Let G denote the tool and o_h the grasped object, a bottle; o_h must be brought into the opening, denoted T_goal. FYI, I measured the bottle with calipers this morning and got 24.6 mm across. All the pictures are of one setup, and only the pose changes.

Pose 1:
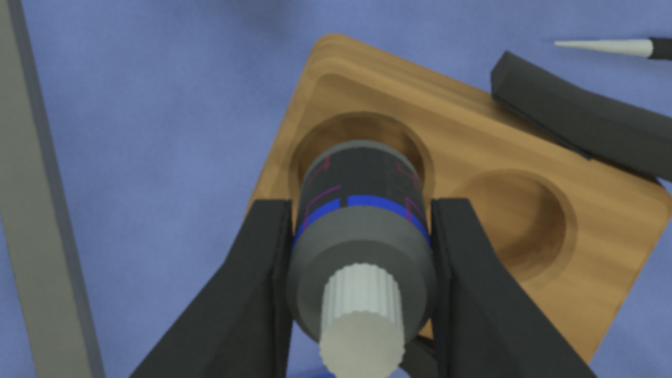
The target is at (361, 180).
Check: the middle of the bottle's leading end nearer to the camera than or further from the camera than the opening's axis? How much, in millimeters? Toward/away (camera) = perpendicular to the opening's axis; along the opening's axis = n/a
1 mm further
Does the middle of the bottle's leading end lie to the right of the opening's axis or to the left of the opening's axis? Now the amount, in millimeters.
0 mm
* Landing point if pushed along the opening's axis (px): (361, 183)
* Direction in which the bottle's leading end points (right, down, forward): [-0.01, -0.24, 0.97]

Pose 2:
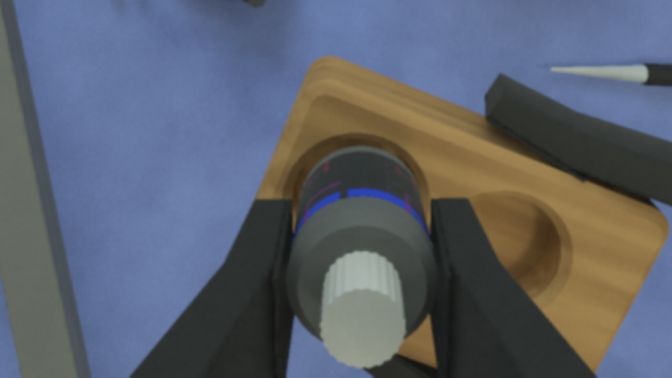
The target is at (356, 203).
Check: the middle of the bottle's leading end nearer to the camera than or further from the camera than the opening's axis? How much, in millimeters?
2 mm nearer
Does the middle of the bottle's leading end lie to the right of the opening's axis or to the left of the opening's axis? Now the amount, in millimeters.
1 mm right
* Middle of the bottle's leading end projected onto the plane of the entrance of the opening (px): (360, 195)
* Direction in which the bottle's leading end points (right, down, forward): [-0.01, -0.14, 0.99]

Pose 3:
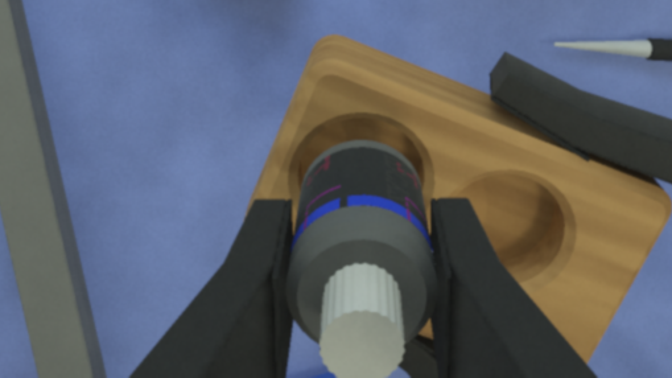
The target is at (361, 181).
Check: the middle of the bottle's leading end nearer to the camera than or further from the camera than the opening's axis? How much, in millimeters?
0 mm
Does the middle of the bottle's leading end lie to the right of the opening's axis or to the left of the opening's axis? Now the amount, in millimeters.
0 mm
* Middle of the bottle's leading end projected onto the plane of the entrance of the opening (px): (361, 181)
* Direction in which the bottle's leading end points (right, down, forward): [-0.01, -0.24, 0.97]

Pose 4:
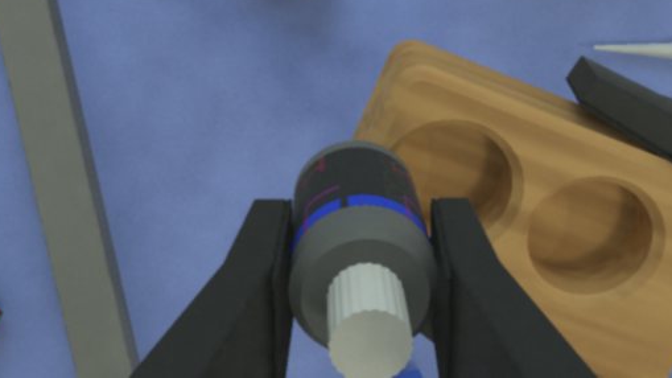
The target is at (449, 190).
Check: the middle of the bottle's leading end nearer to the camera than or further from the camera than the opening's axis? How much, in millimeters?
3 mm nearer
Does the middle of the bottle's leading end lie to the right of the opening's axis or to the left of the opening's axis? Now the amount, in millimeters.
19 mm left
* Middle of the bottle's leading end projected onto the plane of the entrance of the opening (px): (354, 191)
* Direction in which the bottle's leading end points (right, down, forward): [-0.06, -0.24, 0.97]

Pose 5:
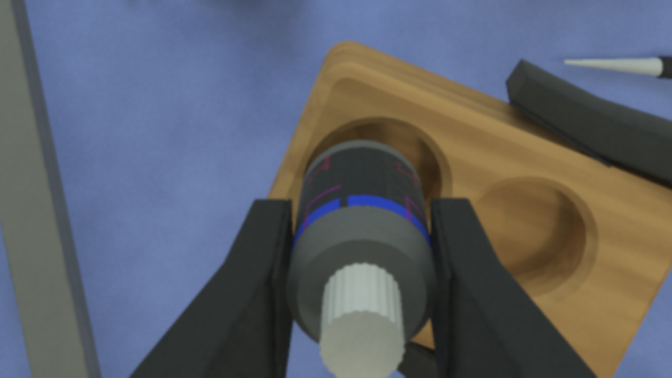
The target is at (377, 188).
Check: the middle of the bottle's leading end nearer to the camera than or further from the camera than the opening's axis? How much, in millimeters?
0 mm
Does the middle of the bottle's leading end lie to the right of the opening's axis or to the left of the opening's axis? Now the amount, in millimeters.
3 mm left
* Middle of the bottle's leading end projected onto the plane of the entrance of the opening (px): (361, 190)
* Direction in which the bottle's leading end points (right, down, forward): [-0.01, -0.24, 0.97]

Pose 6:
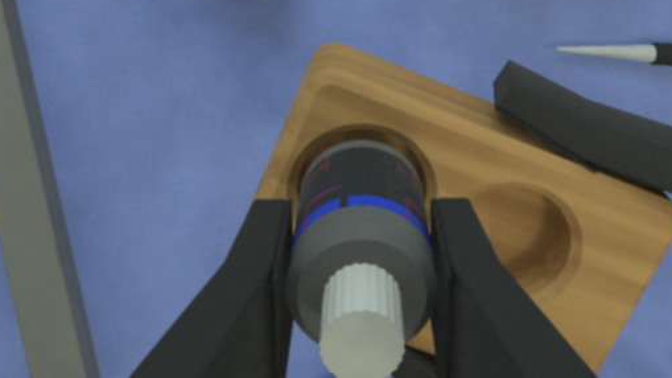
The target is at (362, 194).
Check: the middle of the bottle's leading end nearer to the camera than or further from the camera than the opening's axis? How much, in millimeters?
1 mm nearer
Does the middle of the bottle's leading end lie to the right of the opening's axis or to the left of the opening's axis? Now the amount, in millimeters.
0 mm
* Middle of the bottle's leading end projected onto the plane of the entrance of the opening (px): (361, 191)
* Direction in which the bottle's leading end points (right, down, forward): [-0.01, -0.24, 0.97]

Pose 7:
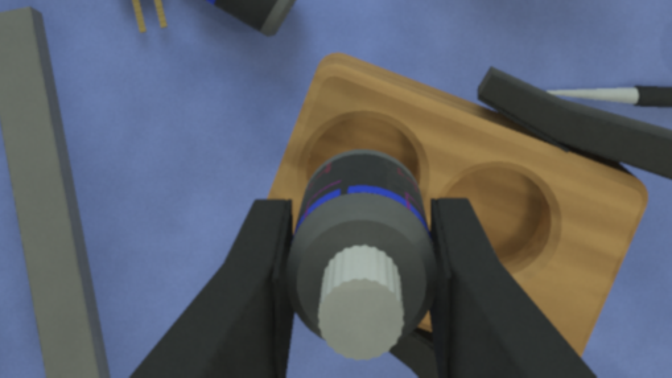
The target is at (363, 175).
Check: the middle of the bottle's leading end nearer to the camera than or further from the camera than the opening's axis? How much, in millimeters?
0 mm
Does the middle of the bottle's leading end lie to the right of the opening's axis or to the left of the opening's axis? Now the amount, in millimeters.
0 mm
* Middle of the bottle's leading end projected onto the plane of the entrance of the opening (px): (362, 174)
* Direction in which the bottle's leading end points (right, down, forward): [0.00, -0.10, 1.00]

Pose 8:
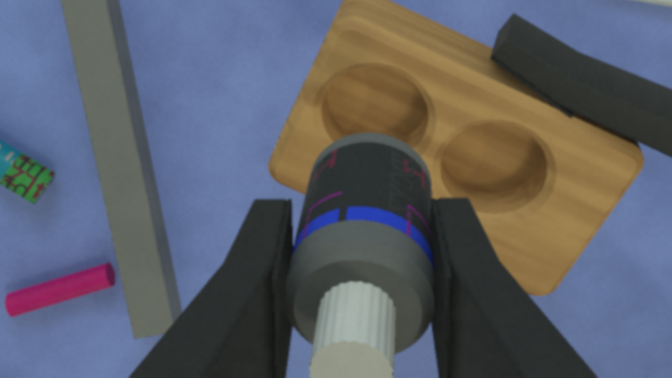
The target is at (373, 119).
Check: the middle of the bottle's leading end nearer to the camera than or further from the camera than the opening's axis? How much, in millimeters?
6 mm nearer
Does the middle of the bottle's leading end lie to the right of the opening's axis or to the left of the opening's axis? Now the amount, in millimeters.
2 mm right
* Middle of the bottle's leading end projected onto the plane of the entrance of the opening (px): (385, 99)
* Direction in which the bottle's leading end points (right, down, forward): [0.07, -0.39, 0.92]
